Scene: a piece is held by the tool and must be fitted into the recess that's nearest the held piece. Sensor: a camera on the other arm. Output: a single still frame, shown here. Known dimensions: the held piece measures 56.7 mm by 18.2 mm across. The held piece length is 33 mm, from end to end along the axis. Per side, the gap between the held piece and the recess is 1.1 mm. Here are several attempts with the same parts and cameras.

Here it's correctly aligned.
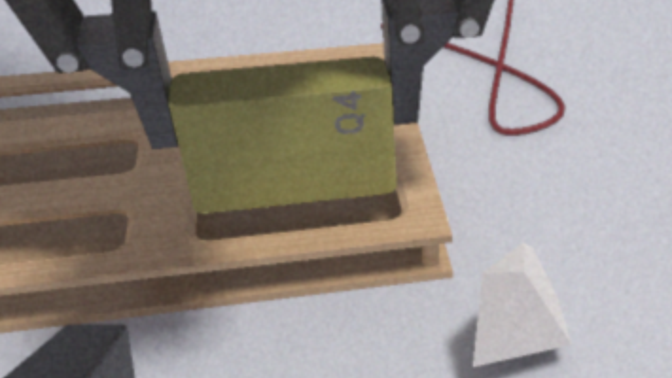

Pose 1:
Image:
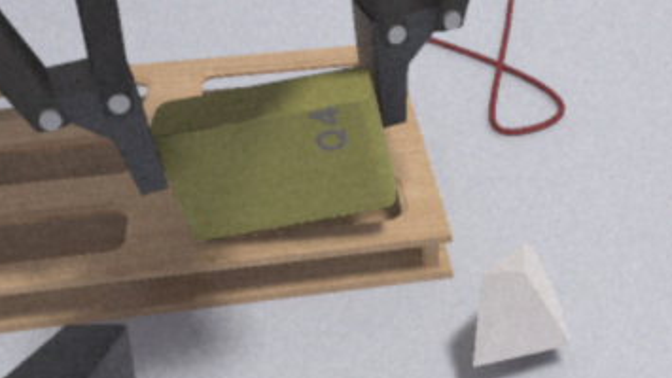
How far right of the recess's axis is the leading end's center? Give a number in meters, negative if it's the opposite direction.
-0.0008
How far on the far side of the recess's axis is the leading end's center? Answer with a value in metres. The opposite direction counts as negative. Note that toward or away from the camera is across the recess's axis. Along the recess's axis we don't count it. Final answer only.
-0.0094
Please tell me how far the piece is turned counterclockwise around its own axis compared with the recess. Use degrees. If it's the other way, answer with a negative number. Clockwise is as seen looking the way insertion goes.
-6
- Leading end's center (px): (295, 205)
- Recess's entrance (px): (298, 205)
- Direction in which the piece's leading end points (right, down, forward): [0.16, 0.74, 0.66]

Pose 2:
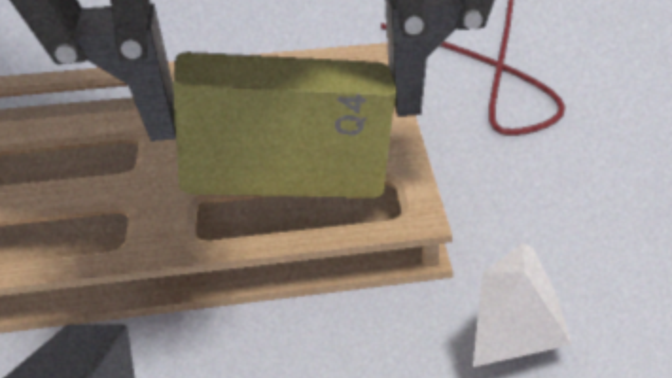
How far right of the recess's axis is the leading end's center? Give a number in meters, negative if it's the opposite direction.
-0.0032
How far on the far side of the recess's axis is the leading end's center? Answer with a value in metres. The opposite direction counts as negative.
0.0027
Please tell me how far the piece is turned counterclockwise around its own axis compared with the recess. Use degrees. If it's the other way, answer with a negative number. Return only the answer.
0
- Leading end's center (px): (282, 177)
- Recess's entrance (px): (298, 205)
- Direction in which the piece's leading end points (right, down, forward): [-0.15, 0.75, 0.64]

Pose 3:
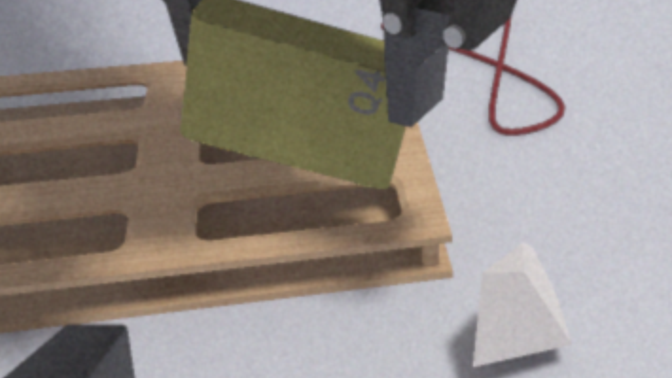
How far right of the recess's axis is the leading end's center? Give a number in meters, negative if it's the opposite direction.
0.0001
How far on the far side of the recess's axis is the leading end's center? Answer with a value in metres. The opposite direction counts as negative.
-0.0044
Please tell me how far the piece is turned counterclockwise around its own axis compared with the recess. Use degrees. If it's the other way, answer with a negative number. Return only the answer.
-14
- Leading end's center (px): (290, 148)
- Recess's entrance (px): (298, 205)
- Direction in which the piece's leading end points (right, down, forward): [-0.27, 0.75, 0.60]
